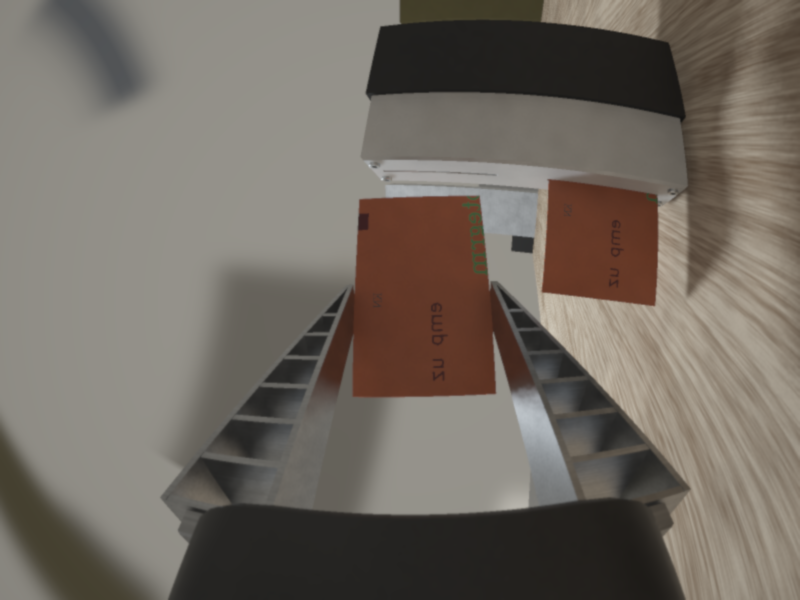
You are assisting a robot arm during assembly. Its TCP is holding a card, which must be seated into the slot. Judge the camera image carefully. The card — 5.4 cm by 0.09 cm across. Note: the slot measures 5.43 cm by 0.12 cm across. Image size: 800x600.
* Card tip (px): (419,196)
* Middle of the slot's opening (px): (438,172)
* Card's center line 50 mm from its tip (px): (422,304)
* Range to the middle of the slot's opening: 17.6 cm
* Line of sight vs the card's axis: 56 deg
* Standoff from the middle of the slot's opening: 15 mm
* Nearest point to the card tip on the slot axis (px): (435,202)
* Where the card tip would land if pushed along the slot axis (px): (423,165)
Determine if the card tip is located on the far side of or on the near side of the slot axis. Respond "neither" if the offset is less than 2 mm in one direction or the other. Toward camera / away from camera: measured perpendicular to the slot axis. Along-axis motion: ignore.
Near side
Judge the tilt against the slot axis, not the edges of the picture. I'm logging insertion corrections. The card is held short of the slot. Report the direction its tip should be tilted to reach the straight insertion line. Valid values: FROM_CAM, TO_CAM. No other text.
TO_CAM
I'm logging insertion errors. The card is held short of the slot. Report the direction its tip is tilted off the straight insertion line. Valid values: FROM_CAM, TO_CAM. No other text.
FROM_CAM
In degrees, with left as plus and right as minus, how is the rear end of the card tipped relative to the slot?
-8°
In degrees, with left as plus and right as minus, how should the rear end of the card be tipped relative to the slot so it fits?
+8°
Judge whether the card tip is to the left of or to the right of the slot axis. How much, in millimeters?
Left, 7 mm
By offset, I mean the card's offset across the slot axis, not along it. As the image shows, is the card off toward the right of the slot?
No
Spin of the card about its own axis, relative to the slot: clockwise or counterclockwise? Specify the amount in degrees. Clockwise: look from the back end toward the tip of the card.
Clockwise, 12 deg
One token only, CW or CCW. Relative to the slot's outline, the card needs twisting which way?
CCW
